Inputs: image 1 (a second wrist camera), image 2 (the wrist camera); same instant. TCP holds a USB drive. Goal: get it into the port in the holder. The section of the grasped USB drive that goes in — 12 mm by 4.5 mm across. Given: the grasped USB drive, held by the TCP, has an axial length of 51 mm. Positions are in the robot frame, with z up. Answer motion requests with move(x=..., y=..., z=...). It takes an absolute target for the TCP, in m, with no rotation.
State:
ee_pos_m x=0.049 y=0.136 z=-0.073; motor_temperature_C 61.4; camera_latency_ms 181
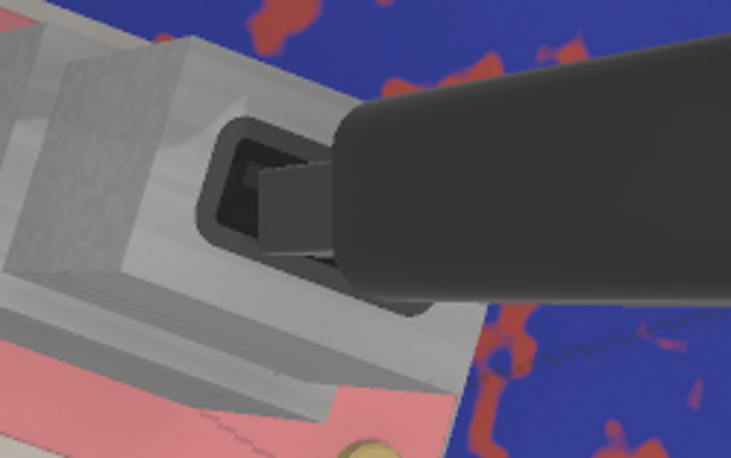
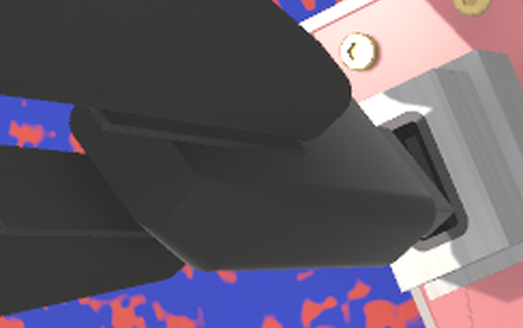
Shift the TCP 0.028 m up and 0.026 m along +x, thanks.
move(x=0.075, y=0.136, z=-0.045)
